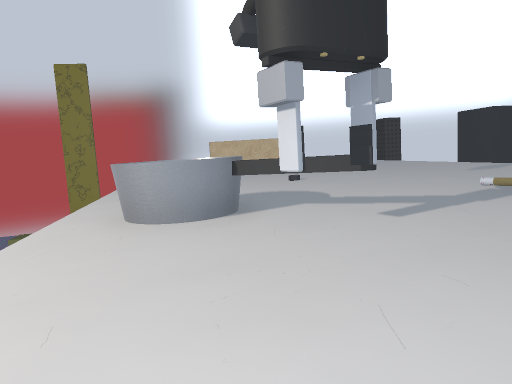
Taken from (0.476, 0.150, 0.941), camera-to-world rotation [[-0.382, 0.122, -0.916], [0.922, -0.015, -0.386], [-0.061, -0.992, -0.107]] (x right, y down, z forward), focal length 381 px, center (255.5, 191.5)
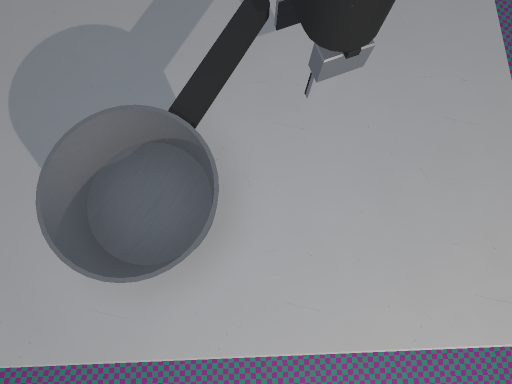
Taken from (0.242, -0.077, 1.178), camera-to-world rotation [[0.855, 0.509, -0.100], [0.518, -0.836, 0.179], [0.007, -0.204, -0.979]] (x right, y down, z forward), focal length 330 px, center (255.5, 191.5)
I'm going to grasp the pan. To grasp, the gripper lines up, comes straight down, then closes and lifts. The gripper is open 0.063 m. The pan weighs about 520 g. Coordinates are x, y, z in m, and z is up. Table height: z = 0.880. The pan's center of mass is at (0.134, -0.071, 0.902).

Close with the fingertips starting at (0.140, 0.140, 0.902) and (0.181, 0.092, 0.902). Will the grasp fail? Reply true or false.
true
